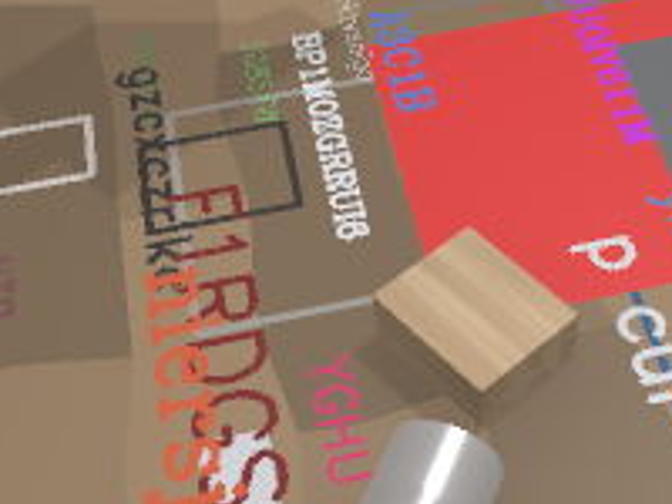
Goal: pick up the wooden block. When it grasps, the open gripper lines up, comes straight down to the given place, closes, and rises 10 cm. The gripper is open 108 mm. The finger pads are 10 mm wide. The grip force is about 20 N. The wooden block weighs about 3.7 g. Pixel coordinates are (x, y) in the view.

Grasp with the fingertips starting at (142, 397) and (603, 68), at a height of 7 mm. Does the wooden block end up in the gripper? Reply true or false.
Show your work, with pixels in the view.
Way in: clear.
Between the pads: nothing. They close 7 mm to the side of it.
Answer: false
